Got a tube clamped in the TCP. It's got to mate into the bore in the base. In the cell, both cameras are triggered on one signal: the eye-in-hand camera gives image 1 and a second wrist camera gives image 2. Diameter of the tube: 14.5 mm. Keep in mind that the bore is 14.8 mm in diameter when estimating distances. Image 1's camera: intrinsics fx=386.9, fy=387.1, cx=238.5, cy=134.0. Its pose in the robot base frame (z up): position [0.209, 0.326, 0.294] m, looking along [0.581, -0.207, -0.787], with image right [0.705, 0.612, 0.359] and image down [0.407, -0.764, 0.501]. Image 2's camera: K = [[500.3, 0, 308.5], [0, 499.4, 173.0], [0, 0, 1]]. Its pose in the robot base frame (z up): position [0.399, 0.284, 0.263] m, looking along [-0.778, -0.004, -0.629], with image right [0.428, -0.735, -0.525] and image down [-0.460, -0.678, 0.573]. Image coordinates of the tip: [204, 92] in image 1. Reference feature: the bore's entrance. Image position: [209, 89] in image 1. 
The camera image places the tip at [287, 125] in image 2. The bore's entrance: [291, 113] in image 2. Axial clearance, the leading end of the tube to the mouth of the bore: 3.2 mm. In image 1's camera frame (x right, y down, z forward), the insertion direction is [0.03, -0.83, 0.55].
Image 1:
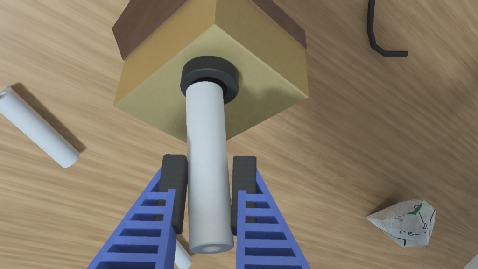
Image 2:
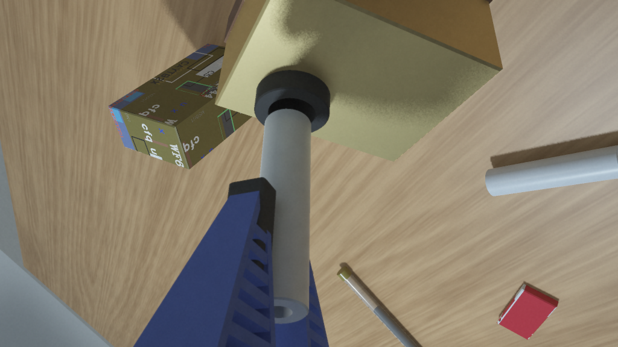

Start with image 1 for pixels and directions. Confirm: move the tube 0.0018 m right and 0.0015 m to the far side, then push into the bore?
No. Tilt the tube's tail end 7° left and 4° to the near side, pivoting on its tip. Then make that move, and slide it straight in.
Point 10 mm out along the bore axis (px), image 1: [207, 108]
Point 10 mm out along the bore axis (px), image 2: [289, 139]
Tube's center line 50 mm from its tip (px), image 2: [280, 269]
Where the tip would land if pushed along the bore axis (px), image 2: [288, 117]
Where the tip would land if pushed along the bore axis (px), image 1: [205, 86]
